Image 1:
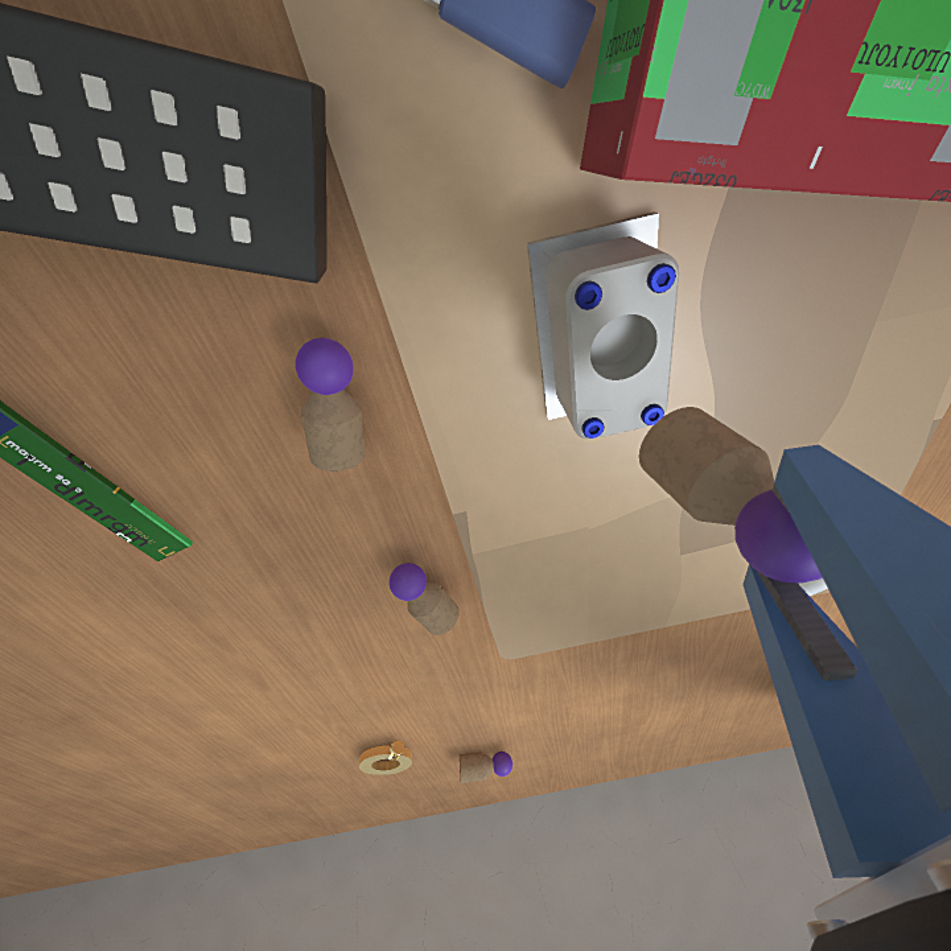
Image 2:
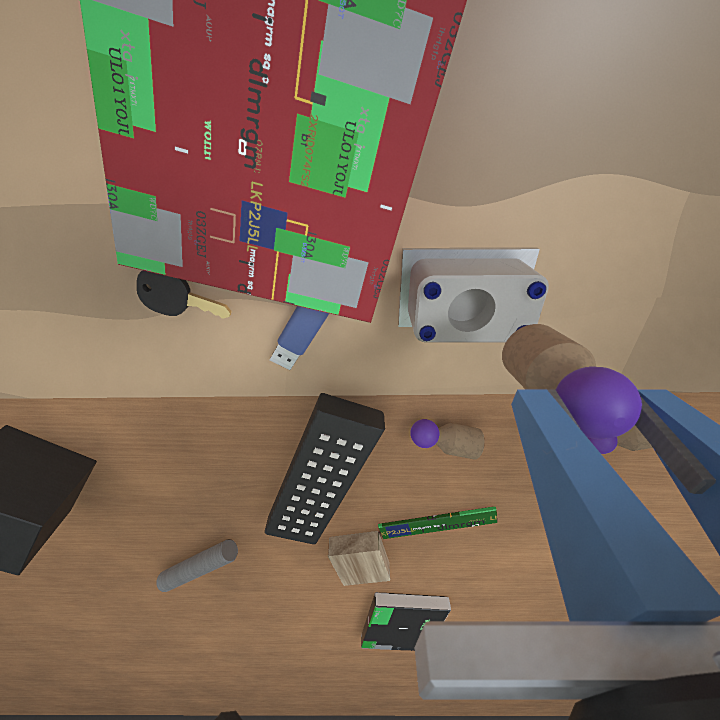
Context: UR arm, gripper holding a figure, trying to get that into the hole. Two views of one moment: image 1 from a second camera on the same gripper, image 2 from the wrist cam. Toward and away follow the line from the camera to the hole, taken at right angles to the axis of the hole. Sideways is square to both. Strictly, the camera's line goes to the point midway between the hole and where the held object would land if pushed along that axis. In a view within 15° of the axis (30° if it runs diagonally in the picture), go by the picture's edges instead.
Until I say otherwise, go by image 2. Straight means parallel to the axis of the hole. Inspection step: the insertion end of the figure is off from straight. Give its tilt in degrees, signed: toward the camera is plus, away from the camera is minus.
-8°
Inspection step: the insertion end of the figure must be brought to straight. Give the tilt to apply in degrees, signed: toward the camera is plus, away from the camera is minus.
8°
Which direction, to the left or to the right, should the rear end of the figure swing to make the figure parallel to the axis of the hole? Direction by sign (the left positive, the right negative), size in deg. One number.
+6
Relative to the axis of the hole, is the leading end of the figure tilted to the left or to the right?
Left
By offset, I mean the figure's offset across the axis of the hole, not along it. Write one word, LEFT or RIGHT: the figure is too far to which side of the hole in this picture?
RIGHT
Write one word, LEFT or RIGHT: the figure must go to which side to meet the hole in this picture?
LEFT
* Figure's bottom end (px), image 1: [673, 442]
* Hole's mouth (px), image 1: [623, 348]
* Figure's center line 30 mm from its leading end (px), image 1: [774, 522]
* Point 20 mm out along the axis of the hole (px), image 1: [653, 380]
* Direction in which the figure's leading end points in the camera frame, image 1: [-0.28, -0.56, 0.78]
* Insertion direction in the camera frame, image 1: [-0.11, -0.62, 0.78]
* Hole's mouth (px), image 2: [471, 311]
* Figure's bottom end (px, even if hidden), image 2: [530, 351]
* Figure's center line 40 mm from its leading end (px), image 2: [614, 417]
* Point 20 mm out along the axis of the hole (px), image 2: [486, 334]
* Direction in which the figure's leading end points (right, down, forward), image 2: [0.01, -0.39, 0.92]
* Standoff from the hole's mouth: 32.0 mm
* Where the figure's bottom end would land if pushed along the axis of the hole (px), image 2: [497, 310]
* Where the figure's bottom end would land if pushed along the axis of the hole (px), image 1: [623, 382]
